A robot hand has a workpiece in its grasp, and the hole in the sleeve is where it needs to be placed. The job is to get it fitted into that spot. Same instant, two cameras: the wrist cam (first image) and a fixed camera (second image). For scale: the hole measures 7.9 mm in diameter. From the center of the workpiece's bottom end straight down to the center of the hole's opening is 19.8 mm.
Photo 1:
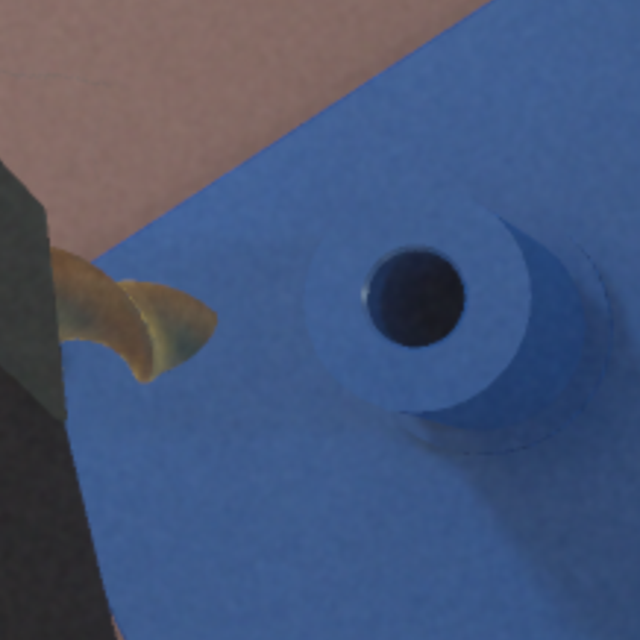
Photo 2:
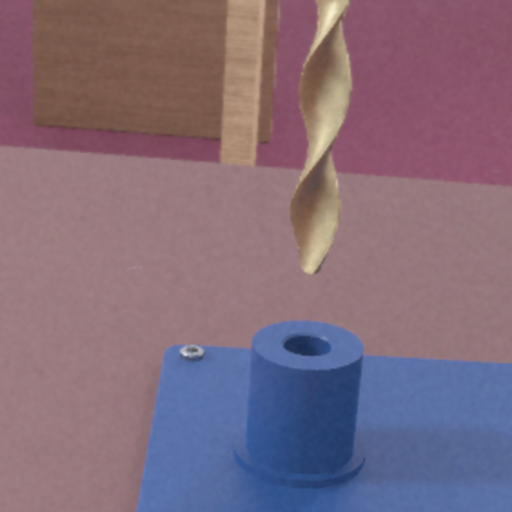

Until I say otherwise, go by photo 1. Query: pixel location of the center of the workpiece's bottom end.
x=177, y=341
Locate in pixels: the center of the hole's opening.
x=413, y=298
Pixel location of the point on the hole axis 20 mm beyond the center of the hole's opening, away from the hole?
x=332, y=261
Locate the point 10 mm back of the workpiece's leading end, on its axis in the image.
x=121, y=325
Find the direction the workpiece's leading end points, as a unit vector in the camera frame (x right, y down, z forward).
[0.52, 0.19, 0.83]
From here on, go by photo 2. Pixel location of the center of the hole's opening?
x=307, y=344
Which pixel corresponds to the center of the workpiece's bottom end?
x=310, y=264
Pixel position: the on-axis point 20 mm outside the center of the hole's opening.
x=317, y=230
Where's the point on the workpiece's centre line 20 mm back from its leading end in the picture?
x=320, y=135
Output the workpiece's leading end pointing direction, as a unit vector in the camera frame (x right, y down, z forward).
[-0.01, 0.88, 0.47]
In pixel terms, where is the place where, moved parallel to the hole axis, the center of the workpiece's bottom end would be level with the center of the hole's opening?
x=301, y=380
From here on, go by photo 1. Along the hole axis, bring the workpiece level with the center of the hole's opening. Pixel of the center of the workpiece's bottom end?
x=271, y=368
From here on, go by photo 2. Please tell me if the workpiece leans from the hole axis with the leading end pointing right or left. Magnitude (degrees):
0°
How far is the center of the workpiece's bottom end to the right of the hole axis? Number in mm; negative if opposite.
-0.6
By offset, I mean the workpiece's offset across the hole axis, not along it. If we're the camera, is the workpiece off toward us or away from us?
toward us
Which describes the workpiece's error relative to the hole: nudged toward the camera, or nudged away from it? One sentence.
It's nudged toward the camera.
